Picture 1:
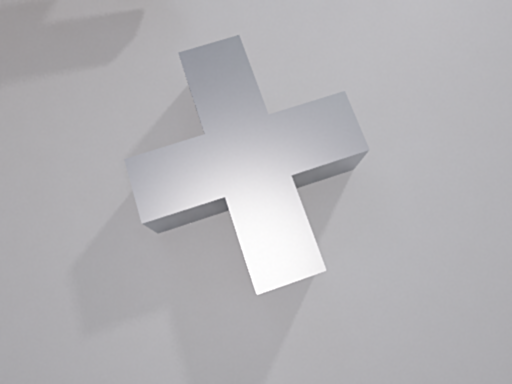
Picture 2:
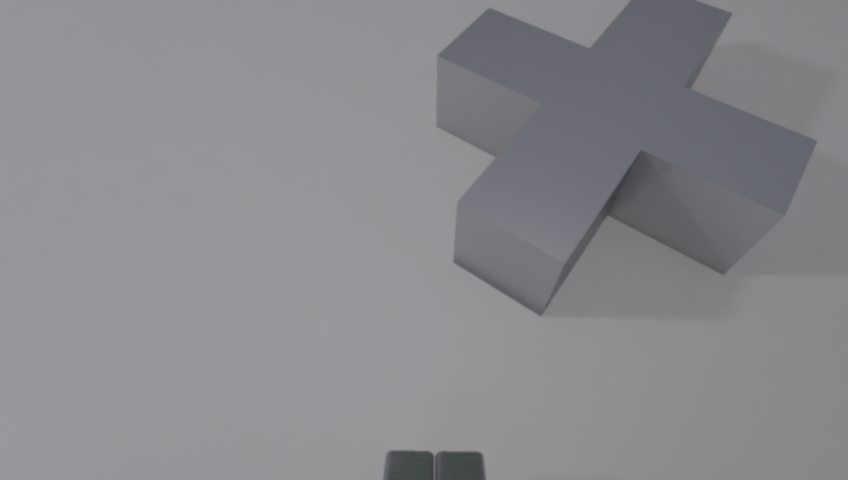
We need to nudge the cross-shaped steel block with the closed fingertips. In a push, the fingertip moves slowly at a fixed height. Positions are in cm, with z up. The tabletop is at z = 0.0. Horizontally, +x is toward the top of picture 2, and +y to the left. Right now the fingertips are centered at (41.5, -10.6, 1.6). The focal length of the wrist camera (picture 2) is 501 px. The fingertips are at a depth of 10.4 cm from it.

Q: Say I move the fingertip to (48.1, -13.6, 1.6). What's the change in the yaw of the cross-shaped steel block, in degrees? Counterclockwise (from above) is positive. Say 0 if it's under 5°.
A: 0
